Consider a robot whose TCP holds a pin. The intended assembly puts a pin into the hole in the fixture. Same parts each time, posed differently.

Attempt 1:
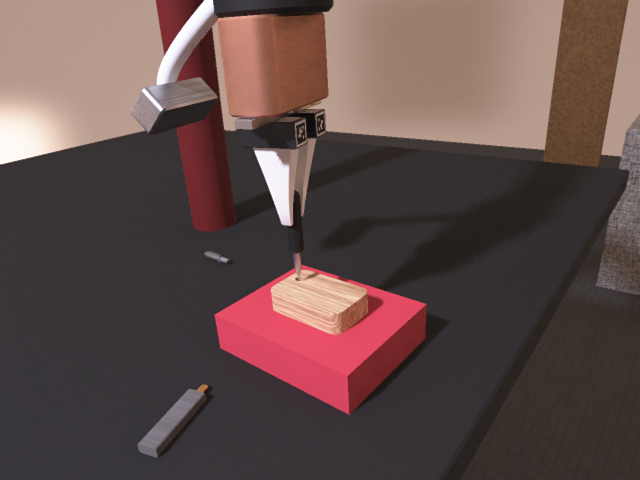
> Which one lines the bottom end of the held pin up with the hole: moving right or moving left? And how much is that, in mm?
0.4 mm right
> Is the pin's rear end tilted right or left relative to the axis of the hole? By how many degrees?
0°
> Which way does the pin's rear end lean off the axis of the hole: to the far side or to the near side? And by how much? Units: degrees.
0°
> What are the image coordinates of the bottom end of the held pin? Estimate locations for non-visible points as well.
(298, 277)
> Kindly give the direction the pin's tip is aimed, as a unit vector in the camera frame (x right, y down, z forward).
[0.06, 0.91, 0.41]

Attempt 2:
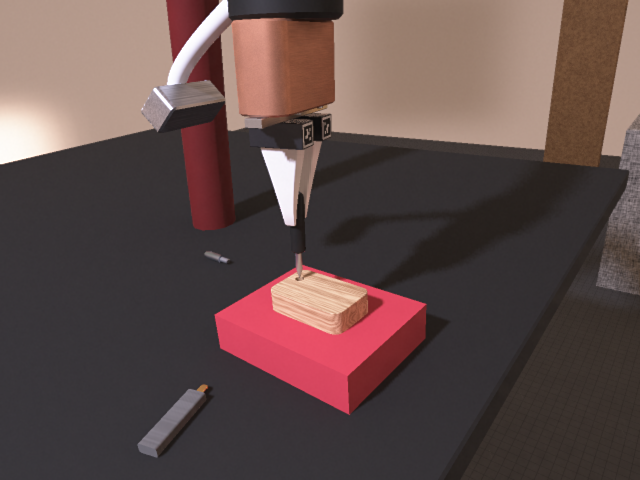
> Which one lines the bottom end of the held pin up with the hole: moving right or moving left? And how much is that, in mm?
0.2 mm left
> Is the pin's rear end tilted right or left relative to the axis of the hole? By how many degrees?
2° right
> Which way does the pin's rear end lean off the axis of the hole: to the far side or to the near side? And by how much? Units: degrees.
2° to the far side
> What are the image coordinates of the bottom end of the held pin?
(299, 277)
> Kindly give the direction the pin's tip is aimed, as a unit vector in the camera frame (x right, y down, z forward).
[0.03, 0.92, 0.38]

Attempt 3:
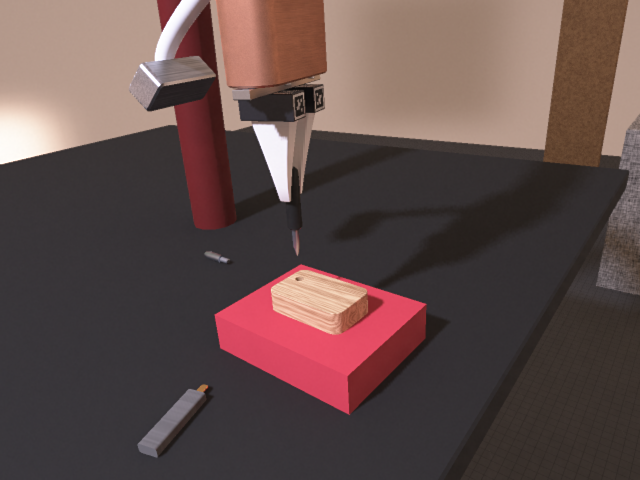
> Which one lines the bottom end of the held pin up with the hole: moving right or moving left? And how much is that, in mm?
0.0 mm
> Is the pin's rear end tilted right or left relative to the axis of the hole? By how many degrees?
0°
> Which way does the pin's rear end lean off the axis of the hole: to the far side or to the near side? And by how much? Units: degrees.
0°
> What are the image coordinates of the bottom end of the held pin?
(297, 255)
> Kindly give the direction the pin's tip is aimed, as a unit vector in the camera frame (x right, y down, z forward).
[0.06, 0.91, 0.41]

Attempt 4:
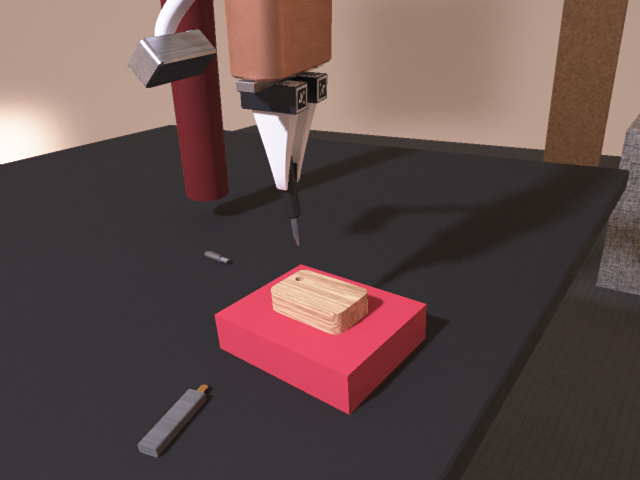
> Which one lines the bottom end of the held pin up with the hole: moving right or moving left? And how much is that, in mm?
1.2 mm left
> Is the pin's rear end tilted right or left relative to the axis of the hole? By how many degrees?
4° left
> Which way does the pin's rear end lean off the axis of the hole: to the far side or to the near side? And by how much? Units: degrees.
7° to the far side
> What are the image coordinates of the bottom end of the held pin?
(298, 245)
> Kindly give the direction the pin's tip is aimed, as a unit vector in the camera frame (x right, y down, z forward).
[0.14, 0.94, 0.30]

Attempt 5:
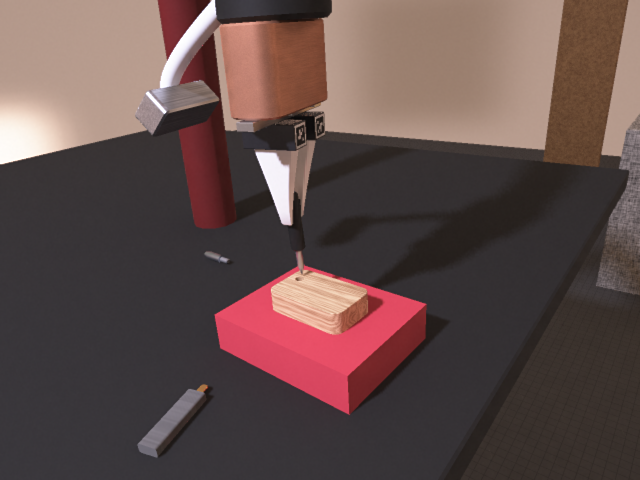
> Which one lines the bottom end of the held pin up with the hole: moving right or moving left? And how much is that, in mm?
2.4 mm left
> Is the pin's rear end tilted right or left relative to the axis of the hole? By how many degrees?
3° left
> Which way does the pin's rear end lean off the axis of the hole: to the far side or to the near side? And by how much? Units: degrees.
1° to the near side
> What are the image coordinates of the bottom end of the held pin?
(302, 274)
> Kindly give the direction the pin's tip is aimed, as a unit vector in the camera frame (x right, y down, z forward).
[0.12, 0.90, 0.43]

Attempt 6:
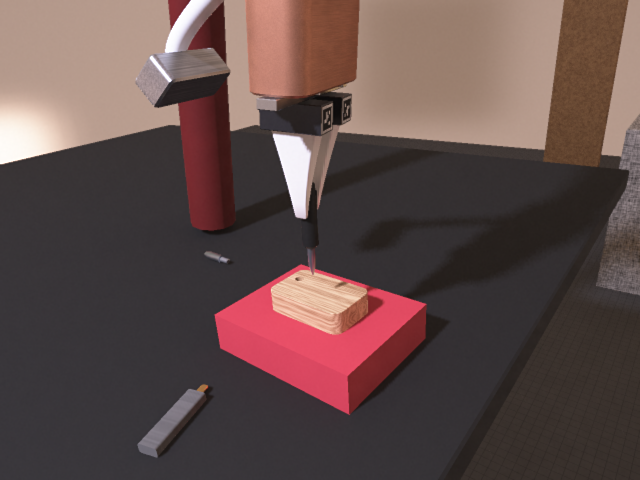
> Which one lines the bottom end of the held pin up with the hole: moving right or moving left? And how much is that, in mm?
10.2 mm left
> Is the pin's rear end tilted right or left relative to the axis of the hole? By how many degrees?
0°
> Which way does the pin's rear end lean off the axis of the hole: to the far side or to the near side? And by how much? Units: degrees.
0°
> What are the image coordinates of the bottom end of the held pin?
(313, 274)
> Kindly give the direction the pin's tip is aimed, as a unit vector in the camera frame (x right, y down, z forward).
[0.06, 0.91, 0.41]

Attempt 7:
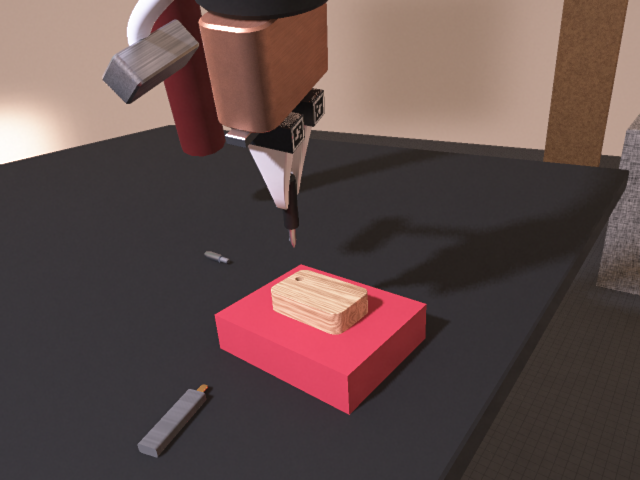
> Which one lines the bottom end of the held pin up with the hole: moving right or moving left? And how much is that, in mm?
2.2 mm right
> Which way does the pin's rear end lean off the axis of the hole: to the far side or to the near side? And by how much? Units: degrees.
21° to the near side
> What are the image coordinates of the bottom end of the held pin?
(293, 247)
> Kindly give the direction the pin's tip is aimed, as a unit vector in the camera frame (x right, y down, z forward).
[0.04, 0.70, 0.71]

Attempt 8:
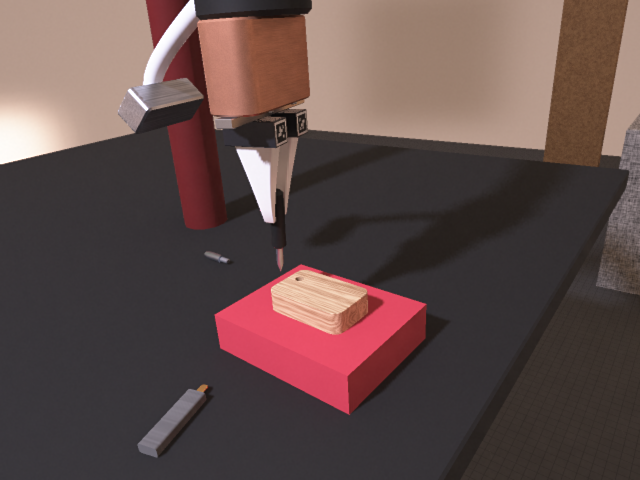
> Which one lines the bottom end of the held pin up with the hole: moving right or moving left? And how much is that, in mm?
14.2 mm right
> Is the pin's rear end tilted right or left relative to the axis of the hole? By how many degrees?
2° right
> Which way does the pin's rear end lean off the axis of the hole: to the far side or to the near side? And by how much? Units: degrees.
5° to the near side
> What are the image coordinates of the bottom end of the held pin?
(280, 271)
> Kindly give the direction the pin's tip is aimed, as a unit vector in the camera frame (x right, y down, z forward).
[0.02, 0.87, 0.49]
